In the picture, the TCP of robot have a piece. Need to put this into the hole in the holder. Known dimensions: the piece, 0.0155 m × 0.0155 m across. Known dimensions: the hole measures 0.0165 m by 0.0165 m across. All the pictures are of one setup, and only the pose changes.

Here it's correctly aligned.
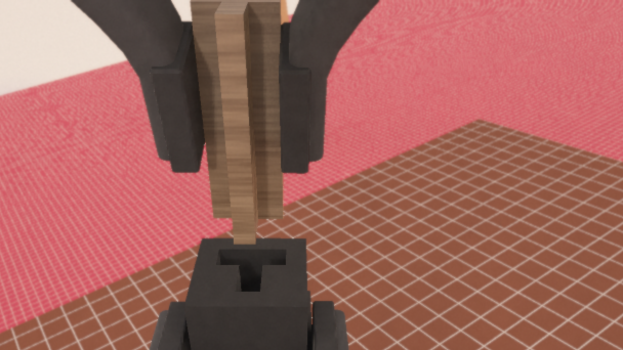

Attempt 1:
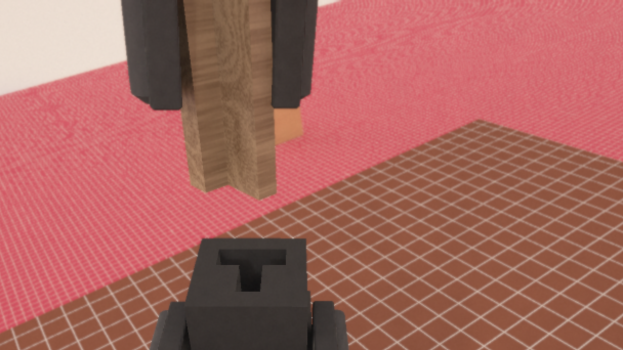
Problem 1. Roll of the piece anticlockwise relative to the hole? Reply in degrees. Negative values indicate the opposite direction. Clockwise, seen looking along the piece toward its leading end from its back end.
43
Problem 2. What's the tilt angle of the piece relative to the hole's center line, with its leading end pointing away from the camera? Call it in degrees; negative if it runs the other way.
-4
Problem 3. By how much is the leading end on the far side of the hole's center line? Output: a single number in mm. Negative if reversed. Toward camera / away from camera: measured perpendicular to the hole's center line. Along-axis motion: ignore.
-1.6
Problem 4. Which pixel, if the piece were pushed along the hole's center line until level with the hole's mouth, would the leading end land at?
(249, 273)

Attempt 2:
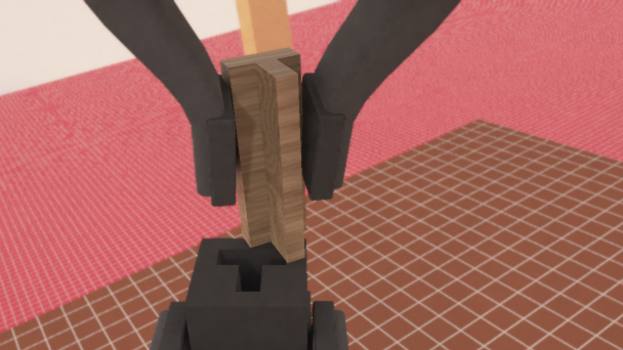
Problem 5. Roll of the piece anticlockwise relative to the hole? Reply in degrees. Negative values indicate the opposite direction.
26
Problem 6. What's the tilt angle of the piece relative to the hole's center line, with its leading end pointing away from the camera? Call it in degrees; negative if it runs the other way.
2
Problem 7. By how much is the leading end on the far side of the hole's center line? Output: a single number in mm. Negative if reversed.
9.5
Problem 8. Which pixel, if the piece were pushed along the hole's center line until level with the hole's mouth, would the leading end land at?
(282, 245)

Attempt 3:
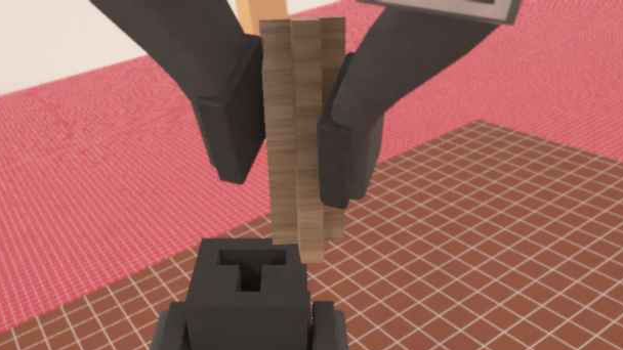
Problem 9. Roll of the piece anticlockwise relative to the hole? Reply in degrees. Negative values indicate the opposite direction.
4
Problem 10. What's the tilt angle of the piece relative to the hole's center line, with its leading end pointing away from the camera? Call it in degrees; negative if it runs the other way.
-10
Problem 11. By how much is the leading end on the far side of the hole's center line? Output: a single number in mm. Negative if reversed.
-6.8
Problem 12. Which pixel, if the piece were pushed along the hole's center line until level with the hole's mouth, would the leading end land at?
(308, 286)

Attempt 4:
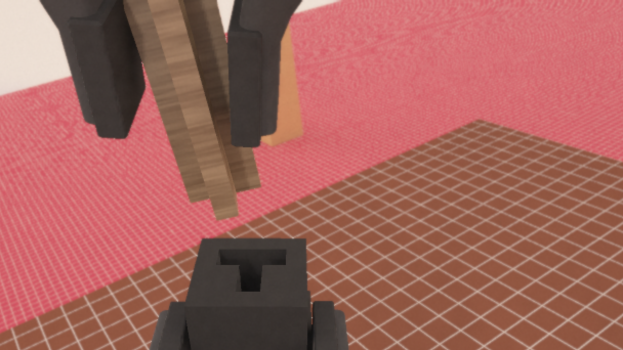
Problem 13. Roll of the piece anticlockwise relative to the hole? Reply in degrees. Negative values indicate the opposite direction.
8
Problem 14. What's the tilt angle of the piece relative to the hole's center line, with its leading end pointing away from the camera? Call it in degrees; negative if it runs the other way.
-2
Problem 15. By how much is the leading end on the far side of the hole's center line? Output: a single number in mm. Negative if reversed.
-1.0
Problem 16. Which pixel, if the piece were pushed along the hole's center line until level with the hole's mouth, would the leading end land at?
(232, 273)

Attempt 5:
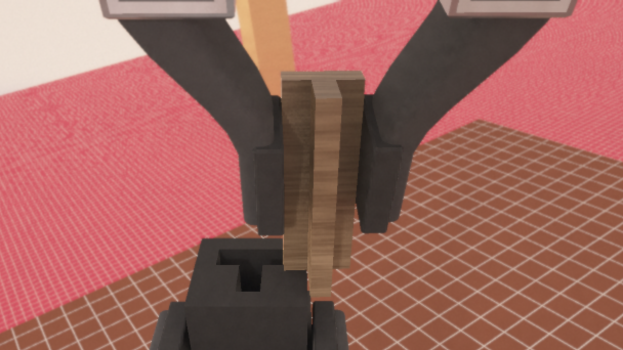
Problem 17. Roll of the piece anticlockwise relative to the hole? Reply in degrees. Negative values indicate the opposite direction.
3
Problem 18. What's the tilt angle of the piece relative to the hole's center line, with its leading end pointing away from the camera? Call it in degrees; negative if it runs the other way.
0
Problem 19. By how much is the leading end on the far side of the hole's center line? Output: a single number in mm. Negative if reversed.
-2.9
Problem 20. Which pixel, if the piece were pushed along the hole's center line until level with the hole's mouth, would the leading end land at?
(317, 275)

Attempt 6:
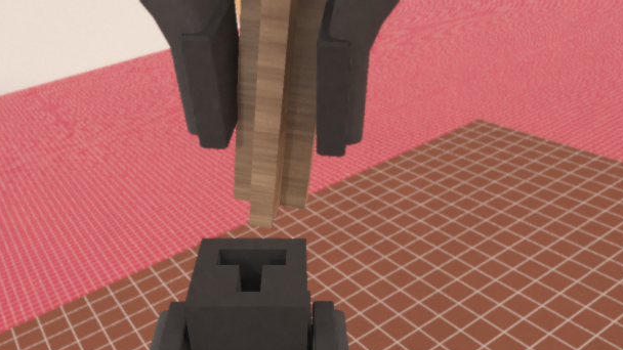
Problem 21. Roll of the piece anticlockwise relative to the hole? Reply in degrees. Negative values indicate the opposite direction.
-8
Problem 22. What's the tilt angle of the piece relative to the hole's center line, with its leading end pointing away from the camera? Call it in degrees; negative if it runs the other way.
-3
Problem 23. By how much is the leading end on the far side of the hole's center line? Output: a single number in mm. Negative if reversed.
-2.7
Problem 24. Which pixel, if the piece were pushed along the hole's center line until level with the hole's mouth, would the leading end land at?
(269, 275)

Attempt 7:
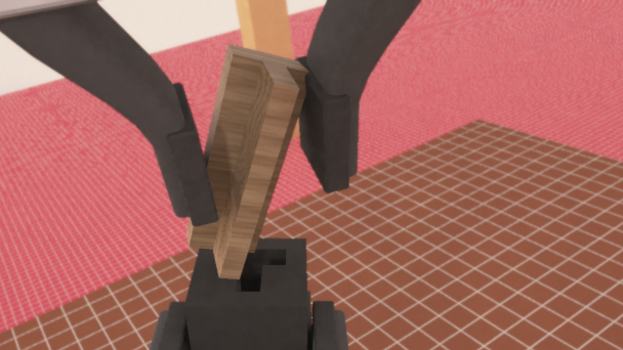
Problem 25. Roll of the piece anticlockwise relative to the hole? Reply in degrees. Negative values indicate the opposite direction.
15
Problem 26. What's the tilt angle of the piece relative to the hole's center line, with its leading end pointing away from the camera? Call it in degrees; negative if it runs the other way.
3
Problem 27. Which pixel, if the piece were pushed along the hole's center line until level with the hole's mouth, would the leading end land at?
(225, 271)
